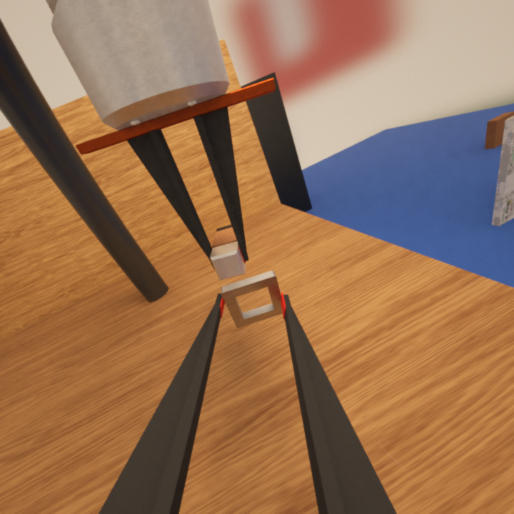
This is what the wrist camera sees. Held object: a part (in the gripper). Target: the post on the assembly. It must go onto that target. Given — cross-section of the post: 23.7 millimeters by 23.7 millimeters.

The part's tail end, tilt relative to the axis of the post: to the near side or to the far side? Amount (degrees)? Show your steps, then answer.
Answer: Leading end at (253, 297)
10 mm back along its center line: (256, 307)
If it were straight, that would be at (254, 306)
The difference has a component of 1.1 px to the far side
At about 1.12 px/mm, that's 1.1 / 1.12 = 1.0 mm
Its tail end leans asin(1.0 / 10) = 6° that way, so its leading end points to the near side
Answer: 6° to the far side
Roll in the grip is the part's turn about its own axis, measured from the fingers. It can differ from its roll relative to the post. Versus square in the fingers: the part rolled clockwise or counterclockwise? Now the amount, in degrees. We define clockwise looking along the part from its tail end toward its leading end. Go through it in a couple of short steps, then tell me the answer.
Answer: Across its leading end, its midline runs from (228, 305) to (278, 289)
Square in the fingers, that would run from (227, 300) to (278, 294)
So it's rolled about 15° counterclockwise
Answer: 15° counterclockwise
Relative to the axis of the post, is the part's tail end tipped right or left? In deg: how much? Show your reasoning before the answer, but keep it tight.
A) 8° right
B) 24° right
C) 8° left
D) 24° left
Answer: Leading end at (253, 297)
10 mm back along its center line: (256, 307)
If it were straight, that would be at (254, 306)
The difference has a component of 2.0 px right
At about 1.42 px/mm, that's 2.0 / 1.42 = 1.4 mm
Its tail end leans asin(1.4 / 10) = 8° that way, so its leading end points left
Answer: A
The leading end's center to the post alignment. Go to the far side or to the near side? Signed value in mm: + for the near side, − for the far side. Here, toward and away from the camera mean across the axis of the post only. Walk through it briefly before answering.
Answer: Leading end at (253, 297), post at (228, 267)
Gap along the axis ≈ 27.9 mm
Pushed straight on, it lands at (251, 277)
Its miss has a component of 9.8 px to the far side
Scale that way ≈ 1.01 px/mm
Offset = 9.8 / 1.01 = 9.7 mm
Answer: 9.7
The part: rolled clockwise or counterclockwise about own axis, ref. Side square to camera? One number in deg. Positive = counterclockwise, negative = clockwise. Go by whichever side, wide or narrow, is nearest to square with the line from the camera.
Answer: 3
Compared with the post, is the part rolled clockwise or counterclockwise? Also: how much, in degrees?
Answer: 0°
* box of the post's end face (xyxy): [212, 254, 242, 279]
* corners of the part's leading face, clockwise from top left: (219, 287), (273, 269), (282, 306), (236, 321)
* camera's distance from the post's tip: 18.1 cm
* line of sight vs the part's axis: 45°
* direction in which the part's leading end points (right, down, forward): [-0.18, -0.54, 0.82]
